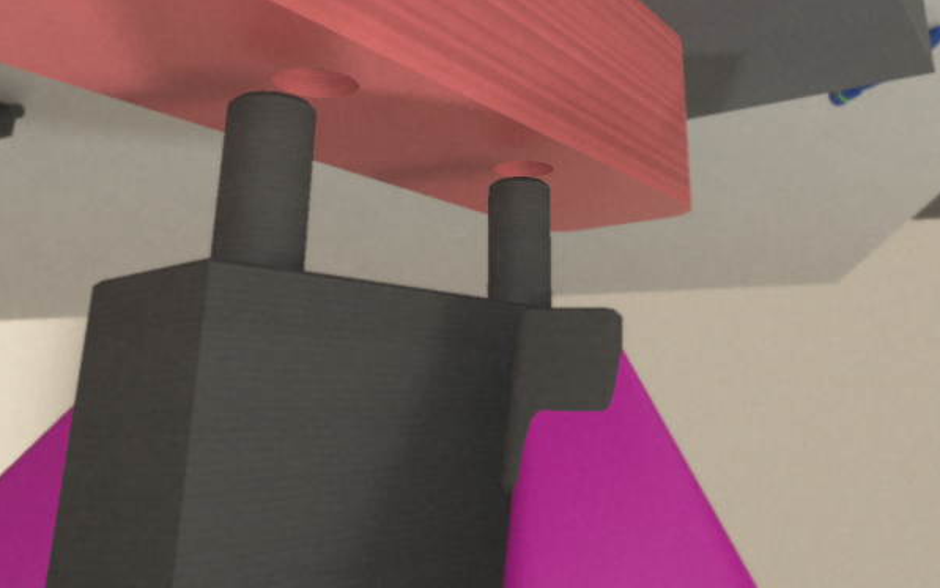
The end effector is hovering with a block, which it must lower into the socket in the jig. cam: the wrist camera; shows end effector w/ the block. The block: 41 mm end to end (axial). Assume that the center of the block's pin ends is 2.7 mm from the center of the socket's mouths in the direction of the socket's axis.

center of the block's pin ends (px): (415, 149)
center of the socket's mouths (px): (436, 133)
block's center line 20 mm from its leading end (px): (407, 356)
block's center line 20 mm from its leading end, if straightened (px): (406, 356)
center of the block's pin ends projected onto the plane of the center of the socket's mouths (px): (416, 124)

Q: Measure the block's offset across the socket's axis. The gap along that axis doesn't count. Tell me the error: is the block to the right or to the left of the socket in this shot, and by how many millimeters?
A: To the left, 2.0 millimeters

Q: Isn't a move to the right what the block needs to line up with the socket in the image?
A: Yes

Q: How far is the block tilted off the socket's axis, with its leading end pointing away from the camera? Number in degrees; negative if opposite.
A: +1

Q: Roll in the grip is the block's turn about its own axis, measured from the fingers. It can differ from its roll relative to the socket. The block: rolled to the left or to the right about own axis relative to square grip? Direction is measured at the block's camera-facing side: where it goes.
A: left

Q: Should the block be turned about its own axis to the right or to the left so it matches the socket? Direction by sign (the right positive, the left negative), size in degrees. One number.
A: +5

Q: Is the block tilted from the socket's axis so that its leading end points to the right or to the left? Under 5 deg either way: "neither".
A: neither

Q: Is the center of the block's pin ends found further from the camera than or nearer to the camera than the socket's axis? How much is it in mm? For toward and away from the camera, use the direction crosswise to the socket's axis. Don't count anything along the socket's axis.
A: 2.6 mm nearer

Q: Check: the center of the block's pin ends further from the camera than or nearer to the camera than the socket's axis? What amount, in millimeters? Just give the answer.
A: 2.6 mm nearer
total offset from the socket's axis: 3.3 mm
